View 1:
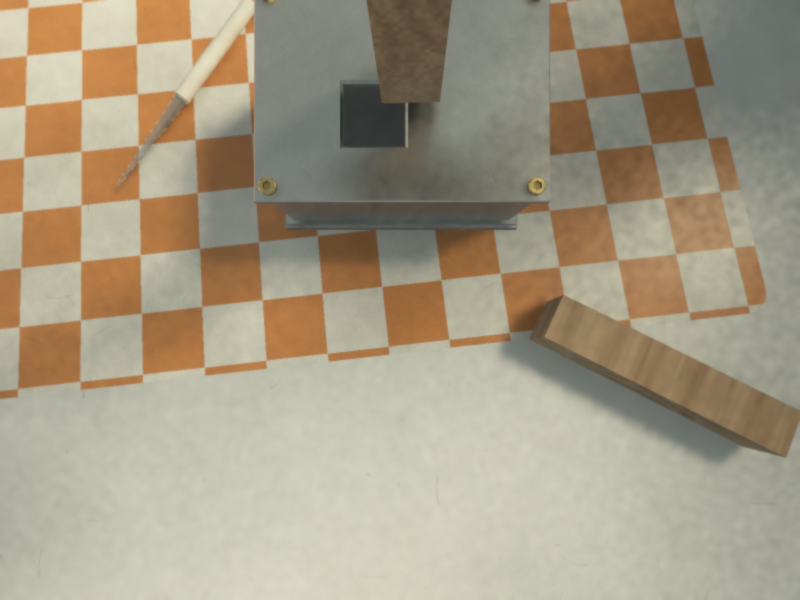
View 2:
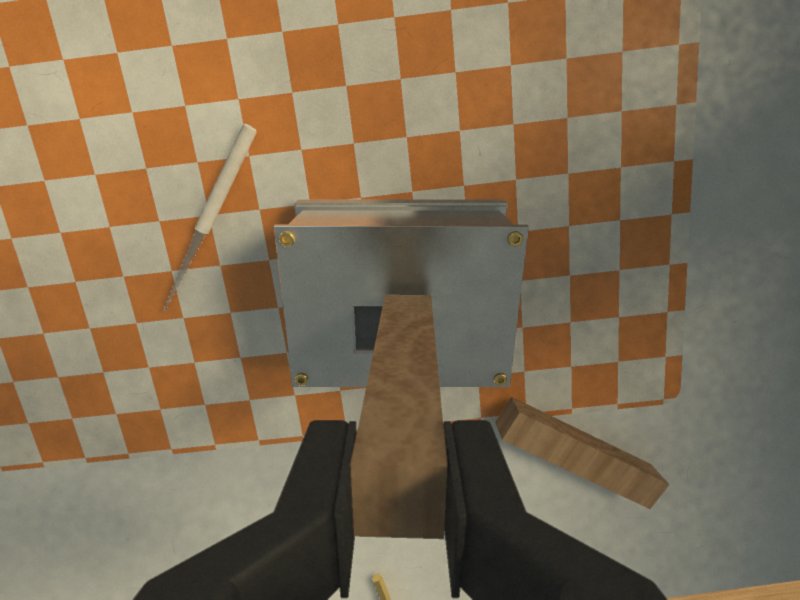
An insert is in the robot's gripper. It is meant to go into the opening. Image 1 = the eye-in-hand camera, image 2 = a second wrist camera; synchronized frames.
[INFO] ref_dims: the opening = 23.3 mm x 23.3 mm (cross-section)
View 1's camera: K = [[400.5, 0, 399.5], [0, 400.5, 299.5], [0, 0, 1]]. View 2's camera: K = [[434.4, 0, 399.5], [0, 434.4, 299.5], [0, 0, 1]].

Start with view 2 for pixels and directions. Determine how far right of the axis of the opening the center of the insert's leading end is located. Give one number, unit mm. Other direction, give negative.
13

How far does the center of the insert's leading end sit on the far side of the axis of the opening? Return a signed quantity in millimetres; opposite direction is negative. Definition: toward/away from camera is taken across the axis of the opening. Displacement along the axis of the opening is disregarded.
-11

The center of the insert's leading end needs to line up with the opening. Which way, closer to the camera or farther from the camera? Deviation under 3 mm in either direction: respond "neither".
Farther

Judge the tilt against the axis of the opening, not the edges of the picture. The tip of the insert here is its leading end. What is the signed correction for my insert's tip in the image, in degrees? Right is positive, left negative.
-2°

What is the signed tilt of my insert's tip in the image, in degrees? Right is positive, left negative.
2°

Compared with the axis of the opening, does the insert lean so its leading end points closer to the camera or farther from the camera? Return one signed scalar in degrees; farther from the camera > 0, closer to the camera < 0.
3

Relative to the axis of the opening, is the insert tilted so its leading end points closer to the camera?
No
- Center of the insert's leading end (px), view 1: [410, 74]
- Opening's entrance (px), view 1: [373, 114]
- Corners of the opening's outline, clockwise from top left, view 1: [342, 82], [405, 82], [405, 145], [342, 145]
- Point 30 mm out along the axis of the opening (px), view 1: [367, 67]
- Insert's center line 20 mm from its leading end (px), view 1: [410, 34]
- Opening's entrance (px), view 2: [379, 330]
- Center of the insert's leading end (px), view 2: [407, 316]
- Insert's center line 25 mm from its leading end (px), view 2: [406, 340]
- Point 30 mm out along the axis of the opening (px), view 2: [376, 363]
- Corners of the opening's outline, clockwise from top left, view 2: [353, 307], [403, 307], [403, 351], [355, 351]
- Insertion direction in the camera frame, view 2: [0.00, -0.39, 0.92]
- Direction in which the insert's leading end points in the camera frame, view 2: [0.04, -0.35, 0.94]
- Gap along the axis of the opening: 7 mm
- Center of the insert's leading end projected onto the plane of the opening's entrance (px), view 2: [407, 309]
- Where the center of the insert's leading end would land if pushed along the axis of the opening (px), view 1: [410, 85]
